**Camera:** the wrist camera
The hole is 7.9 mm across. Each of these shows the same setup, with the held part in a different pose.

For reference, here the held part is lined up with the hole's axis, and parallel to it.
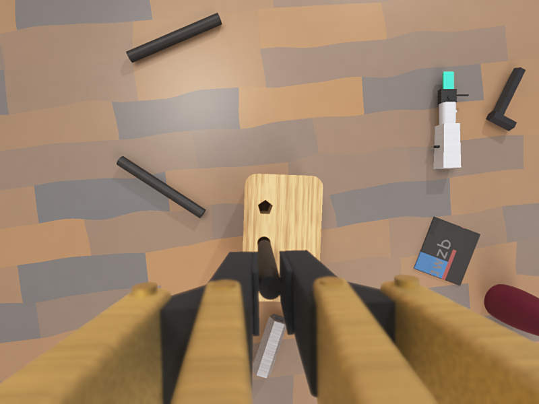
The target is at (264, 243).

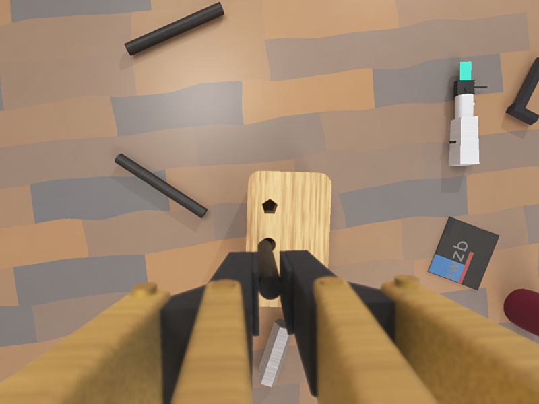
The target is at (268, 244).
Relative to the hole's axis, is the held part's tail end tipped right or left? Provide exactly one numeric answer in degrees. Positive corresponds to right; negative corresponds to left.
1
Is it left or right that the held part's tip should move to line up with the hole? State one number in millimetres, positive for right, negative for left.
2.2

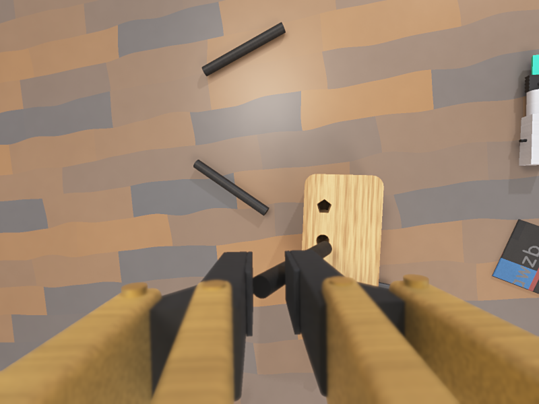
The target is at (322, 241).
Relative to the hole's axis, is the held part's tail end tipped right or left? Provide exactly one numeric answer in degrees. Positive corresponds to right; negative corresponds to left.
-17
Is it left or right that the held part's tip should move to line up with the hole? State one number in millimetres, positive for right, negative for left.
-1.4

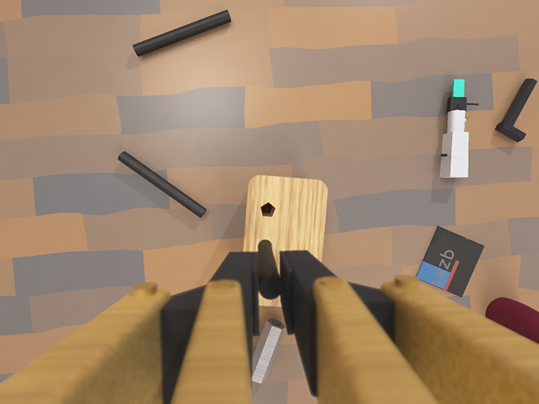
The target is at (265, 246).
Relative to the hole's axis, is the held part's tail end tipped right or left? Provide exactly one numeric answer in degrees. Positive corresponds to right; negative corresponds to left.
0
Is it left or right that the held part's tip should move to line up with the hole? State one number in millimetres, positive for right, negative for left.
0.5

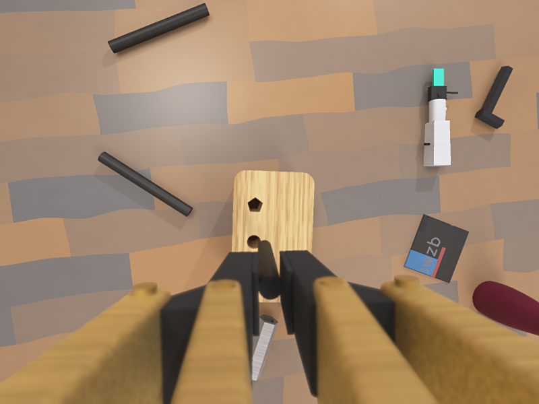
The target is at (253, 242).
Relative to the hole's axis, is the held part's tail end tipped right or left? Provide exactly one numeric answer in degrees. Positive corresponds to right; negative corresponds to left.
-2
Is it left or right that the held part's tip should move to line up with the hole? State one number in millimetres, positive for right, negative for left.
-5.6

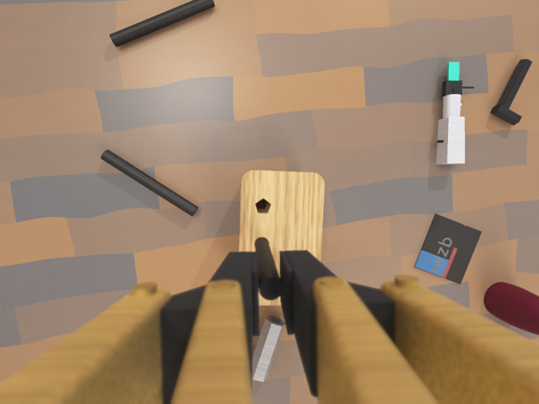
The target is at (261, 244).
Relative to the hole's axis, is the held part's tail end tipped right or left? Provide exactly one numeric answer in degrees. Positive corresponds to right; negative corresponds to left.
-1
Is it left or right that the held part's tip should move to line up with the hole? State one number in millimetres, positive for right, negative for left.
0.0

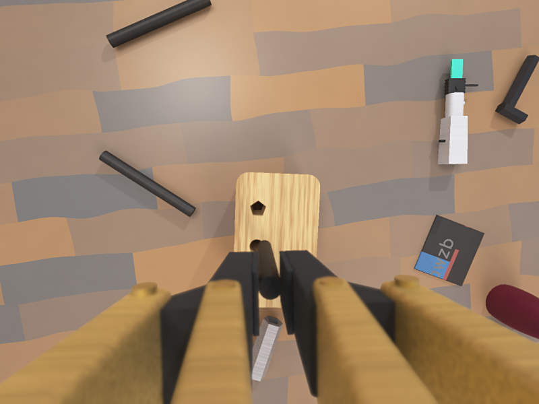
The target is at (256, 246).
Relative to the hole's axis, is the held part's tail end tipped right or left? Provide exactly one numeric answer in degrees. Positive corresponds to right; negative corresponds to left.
0
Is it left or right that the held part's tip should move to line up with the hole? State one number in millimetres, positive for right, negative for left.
-4.3

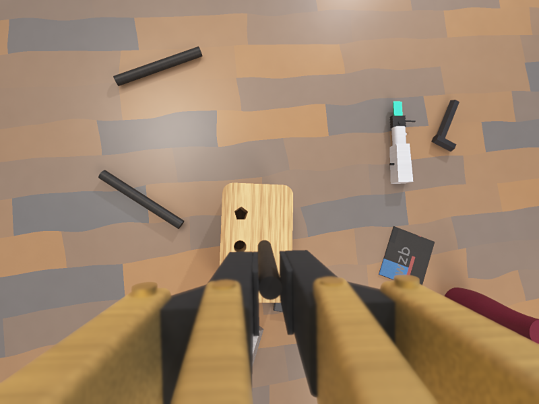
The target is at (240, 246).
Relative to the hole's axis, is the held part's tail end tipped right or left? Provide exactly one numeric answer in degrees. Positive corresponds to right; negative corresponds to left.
-5
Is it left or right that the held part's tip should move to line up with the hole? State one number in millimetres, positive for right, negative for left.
-12.7
